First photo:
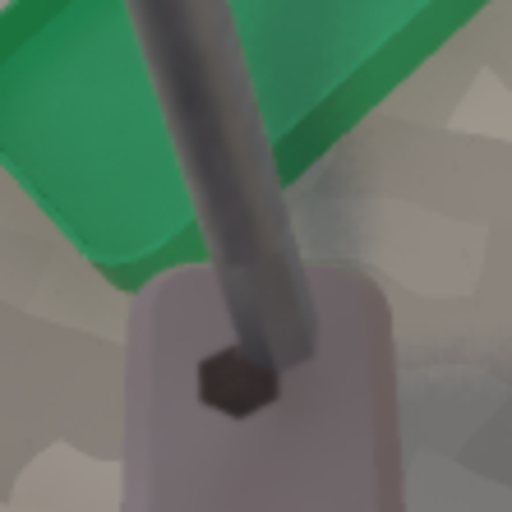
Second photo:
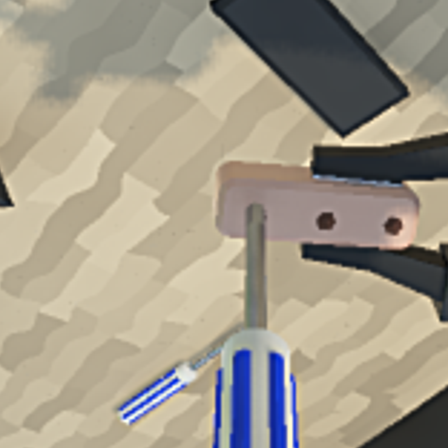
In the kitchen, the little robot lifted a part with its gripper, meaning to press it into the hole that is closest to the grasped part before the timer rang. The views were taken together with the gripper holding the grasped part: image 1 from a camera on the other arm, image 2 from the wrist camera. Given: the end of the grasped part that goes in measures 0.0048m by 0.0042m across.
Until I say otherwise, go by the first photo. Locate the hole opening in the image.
[238, 380]
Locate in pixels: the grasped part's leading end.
[282, 344]
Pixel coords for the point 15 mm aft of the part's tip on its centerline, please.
[229, 170]
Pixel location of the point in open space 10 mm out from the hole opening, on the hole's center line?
[234, 279]
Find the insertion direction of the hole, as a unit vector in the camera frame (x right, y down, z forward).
[0.01, 0.63, 0.78]
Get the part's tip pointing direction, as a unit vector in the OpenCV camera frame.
[0.20, 0.66, 0.72]
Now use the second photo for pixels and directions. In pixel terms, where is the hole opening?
[256, 216]
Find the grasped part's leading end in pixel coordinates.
[255, 209]
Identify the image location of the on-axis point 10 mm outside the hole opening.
[260, 230]
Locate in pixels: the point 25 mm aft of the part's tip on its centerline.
[255, 264]
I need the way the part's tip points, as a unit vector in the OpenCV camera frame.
[0.00, -0.52, 0.86]
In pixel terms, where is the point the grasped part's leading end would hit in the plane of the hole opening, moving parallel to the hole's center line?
[254, 206]
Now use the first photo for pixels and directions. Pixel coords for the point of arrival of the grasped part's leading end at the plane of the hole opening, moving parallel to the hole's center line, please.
[283, 367]
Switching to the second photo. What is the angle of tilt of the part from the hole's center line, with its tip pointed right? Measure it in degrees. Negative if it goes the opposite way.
7
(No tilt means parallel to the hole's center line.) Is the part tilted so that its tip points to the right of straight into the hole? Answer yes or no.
yes
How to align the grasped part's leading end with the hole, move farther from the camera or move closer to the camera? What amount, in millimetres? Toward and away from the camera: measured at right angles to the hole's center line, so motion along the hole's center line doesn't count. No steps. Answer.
2.8 mm farther
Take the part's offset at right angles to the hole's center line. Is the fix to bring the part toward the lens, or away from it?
Away from the lens, 2.8 mm.
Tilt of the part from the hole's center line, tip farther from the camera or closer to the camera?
closer
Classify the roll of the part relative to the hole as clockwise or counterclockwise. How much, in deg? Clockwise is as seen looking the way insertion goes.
8 degrees clockwise
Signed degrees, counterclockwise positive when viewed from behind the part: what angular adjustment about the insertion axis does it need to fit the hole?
+8
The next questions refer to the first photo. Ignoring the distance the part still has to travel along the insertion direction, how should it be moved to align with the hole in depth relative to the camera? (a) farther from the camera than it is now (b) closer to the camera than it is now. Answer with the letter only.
b
